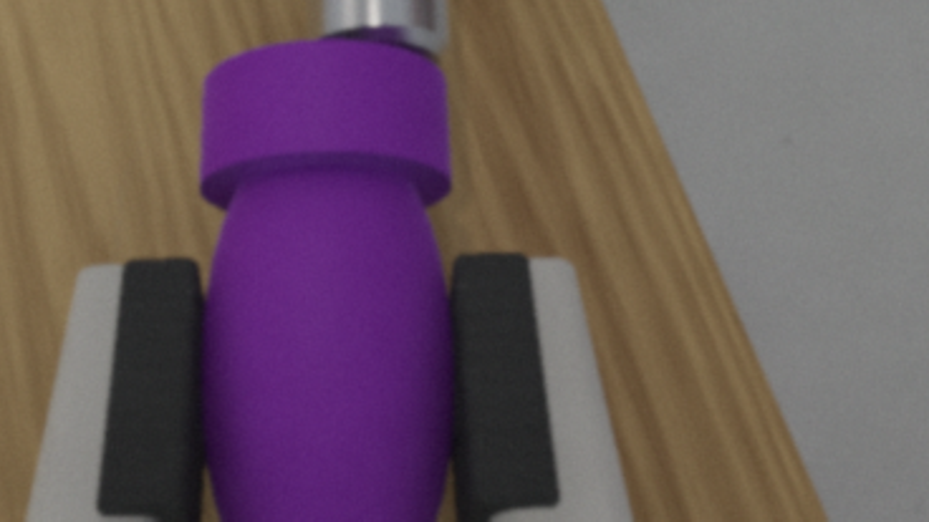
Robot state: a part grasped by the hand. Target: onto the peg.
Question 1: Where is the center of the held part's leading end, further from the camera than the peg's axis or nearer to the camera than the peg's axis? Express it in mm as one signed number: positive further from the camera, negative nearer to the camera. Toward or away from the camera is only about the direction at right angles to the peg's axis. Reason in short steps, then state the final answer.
Leading end at (324, 85), peg at (379, 64)
Gap along the axis ≈ 2.3 mm
Pushed straight on, it lands at (324, 62)
Its miss has a component of 2.4 px nearer to the camera
Scale that way ≈ 3.79 px/mm
Offset = 2.4 / 3.79 = 0.6 mm
Answer: -0.6

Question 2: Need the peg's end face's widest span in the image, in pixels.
121

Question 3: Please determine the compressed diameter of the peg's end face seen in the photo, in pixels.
45

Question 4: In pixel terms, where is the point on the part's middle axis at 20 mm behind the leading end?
(326, 297)

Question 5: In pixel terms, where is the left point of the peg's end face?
(319, 65)

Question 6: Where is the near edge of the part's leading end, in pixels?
(321, 38)

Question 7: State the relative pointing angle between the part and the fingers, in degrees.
16

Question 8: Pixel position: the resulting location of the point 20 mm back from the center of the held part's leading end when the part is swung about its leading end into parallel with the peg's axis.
(326, 297)
